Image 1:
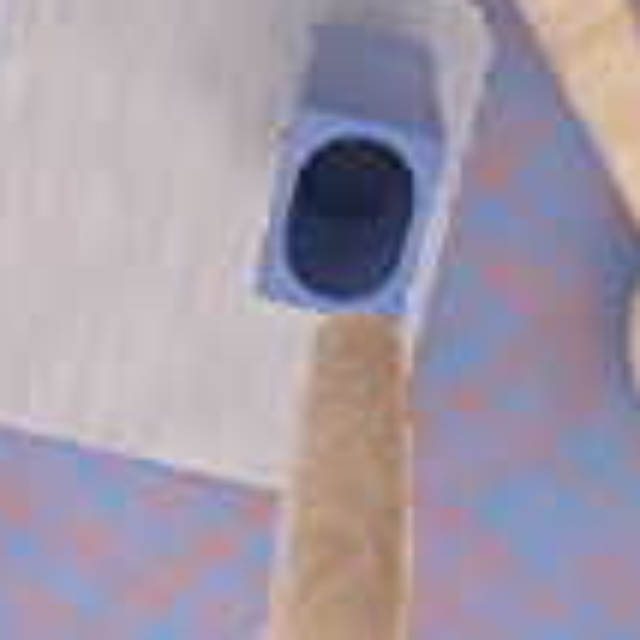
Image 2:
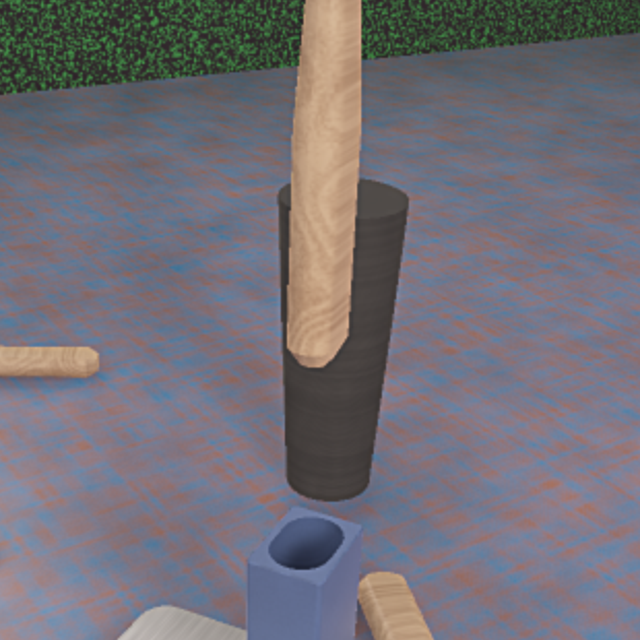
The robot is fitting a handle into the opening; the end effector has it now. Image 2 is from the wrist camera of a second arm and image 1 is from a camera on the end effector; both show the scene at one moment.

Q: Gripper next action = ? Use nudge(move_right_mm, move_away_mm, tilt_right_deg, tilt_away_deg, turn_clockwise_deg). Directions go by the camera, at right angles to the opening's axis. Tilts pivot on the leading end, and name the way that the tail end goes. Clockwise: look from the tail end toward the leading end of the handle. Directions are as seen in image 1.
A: nudge(-0.7, -1.4, 0, 0, 0)
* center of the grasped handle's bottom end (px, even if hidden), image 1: (348, 372)
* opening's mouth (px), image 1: (349, 219)
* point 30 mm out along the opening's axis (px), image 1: (345, 299)
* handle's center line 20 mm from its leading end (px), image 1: (345, 453)
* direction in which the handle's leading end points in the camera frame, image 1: [0.09, -0.26, 0.96]
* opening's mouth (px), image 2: (306, 542)
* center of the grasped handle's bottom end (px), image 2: (316, 357)
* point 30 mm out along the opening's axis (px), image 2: (311, 430)
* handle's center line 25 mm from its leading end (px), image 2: (322, 238)
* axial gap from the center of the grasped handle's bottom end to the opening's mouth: 48 mm
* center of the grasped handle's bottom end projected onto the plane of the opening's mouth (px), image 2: (308, 546)
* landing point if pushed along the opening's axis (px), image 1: (354, 230)
